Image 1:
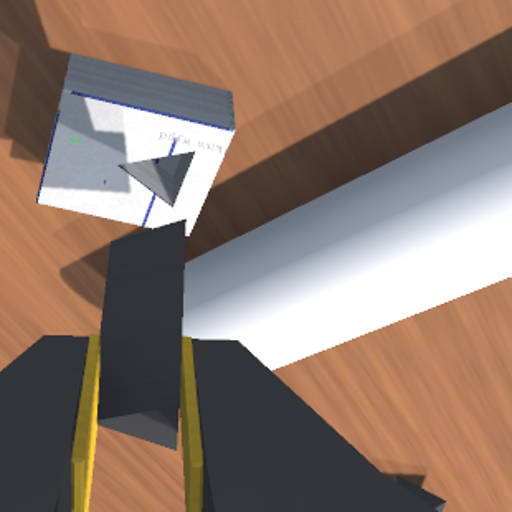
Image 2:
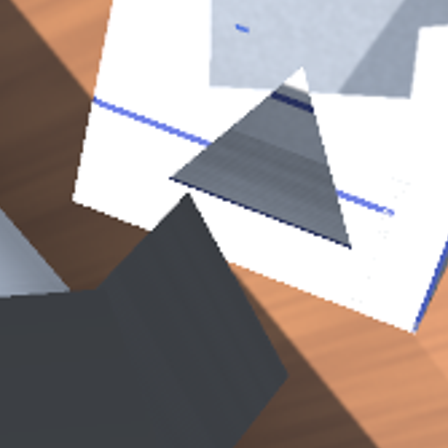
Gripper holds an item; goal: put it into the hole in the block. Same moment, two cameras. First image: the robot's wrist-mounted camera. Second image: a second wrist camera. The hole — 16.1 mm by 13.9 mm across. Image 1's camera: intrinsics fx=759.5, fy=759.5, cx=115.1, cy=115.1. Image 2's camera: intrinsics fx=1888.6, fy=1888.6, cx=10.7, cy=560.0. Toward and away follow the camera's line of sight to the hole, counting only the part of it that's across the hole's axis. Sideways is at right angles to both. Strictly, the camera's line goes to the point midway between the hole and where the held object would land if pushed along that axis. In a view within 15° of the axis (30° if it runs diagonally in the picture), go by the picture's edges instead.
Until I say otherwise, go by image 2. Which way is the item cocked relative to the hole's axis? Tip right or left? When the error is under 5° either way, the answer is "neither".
Right

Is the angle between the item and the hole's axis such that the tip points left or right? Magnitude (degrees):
Right, 7°

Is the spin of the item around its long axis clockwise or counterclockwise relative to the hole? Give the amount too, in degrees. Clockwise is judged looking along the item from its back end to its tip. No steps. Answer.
Counterclockwise, 15°

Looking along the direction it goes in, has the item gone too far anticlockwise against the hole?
Yes

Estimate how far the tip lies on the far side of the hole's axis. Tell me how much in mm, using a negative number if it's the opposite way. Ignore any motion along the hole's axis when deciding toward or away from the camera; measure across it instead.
0
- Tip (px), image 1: [160, 243]
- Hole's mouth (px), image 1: [161, 175]
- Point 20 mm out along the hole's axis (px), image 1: [159, 249]
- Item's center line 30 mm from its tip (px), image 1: [149, 402]
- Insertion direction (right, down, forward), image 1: [0.07, -0.61, 0.79]
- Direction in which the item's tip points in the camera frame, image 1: [0.09, -0.69, 0.72]
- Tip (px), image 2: [191, 299]
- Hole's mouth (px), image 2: [273, 167]
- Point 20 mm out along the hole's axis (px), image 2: [185, 309]
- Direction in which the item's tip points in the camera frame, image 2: [0.51, -0.60, 0.62]
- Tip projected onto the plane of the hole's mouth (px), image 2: [272, 168]
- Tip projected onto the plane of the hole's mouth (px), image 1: [162, 175]
